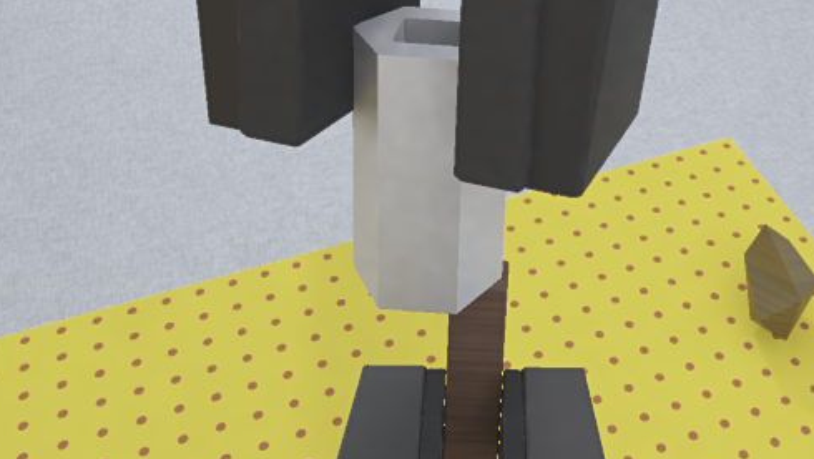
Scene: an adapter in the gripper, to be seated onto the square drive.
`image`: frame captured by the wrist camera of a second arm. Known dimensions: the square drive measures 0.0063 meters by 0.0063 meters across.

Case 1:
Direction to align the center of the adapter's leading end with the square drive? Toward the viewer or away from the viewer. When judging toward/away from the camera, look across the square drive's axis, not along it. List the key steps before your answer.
Leading end at (427, 274), square drive at (480, 273)
Gap along the axis ≈ 3.0 mm
Pushed straight on, it lands at (426, 299)
Its miss has a component of 27.1 px toward the viewer
Scale that way ≈ 4.93 px/mm
Offset = 27.1 / 4.93 = 5.5 mm
Final answer: away
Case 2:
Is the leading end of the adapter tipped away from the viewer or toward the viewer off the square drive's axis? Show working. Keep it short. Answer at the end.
If it were straight, the adapter would be seen about 59° from end-on
It's seen about 56° from end-on
Its back end leans 59 - 56 = 3° toward the viewer, so its leading end points away from the viewer
Final answer: away
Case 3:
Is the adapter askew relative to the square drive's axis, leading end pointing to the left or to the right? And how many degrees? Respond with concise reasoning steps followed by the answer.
Leading end at (427, 274)
20 mm back along its center line: (431, 100)
If it were straight, that would be at (433, 95)
The difference has a component of 1.6 px to the left
At about 10.16 px/mm, that's 1.6 / 10.16 = 0.2 mm
Its back end leans asin(0.2 / 20) = 1° that way, so its leading end points to the right
Final answer: right, 1 degree
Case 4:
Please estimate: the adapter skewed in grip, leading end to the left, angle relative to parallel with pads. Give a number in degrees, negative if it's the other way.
1
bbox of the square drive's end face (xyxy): [449, 257, 509, 290]
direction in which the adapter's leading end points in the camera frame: [-0.06, 0.94, 0.34]
